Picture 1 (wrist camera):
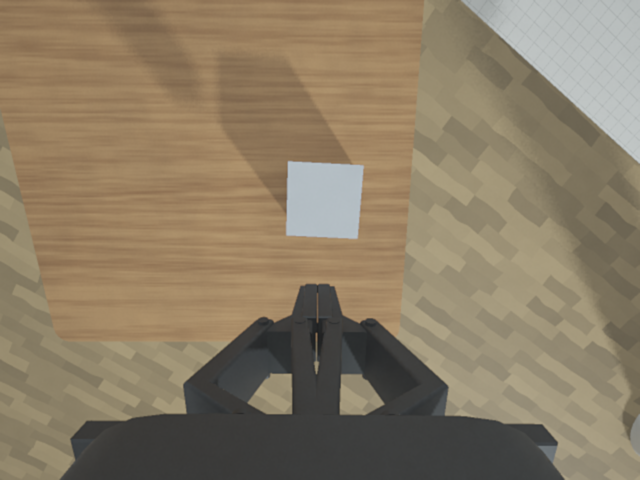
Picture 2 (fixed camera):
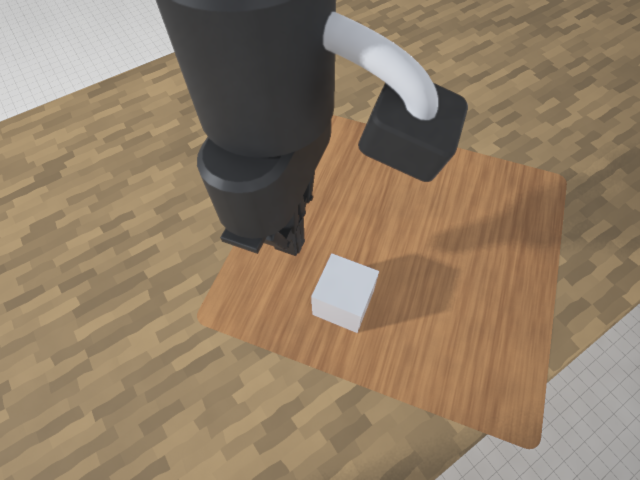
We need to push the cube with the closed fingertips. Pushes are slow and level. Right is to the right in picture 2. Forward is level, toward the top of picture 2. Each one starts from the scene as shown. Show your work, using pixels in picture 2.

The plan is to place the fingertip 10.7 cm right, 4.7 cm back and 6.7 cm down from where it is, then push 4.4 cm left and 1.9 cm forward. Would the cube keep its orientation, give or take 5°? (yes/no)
Center of mass: [344, 293]
Path: [408, 322] to [360, 303]
The line of the push goes through the center of mass.
That leaves almost no lever to turn it.
Answer: yes

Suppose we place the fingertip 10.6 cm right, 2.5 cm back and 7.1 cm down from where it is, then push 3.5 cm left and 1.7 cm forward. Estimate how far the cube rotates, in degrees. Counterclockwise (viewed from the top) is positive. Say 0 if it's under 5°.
Center of mass: [344, 293]
Path: [403, 301] to [366, 284]
Looking along the push, its line passes 2.3 cm right of the center of mass.
Pushing on the right turns it counterclockwise.
Answer: 20

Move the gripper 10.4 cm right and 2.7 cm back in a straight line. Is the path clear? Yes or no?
Path of the gripper's tip: [289, 243] to [416, 271]
Height above the table: 8.1 cm to 8.1 cm
Nothing is in the way.
Answer: Yes
